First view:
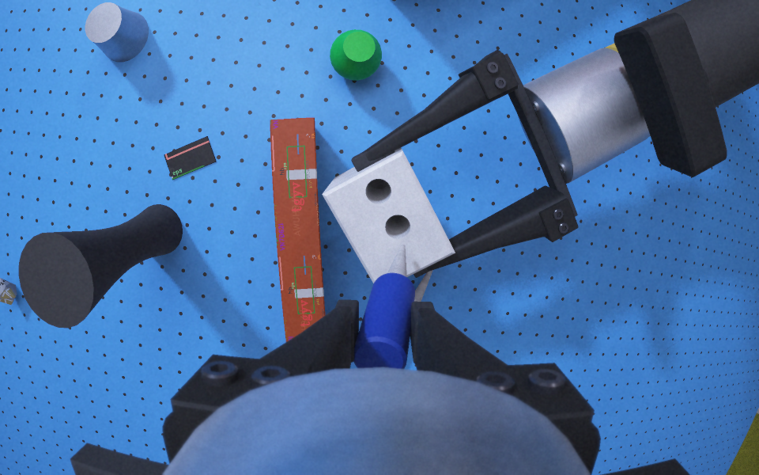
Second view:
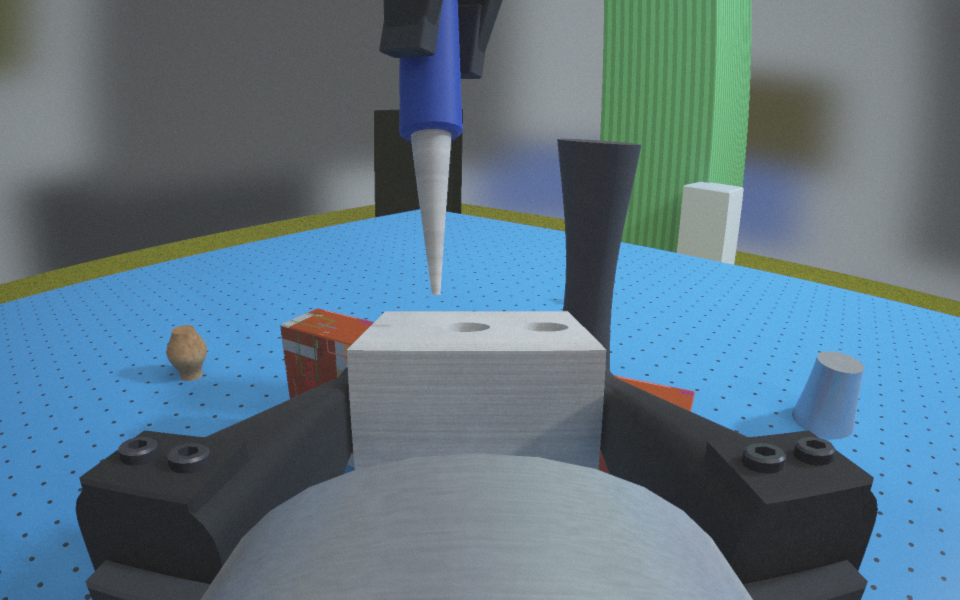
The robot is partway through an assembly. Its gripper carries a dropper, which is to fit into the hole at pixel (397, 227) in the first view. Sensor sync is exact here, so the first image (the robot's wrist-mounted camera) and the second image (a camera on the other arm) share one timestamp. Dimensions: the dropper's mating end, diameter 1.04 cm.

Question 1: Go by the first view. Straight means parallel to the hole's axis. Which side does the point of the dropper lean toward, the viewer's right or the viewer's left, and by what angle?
The viewer's right, 8°

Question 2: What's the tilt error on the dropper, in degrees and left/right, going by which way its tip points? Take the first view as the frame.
8° right

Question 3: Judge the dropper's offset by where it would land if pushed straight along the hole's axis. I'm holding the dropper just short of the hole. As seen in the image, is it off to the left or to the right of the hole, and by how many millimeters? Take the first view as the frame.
To the right, 1.2 mm

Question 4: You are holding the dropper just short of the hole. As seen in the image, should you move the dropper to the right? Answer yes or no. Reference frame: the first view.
No

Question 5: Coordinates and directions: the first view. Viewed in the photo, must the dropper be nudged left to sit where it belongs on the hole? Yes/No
Yes

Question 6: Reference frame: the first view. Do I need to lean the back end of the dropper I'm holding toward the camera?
Yes.

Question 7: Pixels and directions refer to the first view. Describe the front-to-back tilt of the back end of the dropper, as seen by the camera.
Leaning away from the camera

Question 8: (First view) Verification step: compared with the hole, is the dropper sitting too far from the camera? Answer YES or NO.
YES

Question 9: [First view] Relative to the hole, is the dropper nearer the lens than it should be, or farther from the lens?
Farther
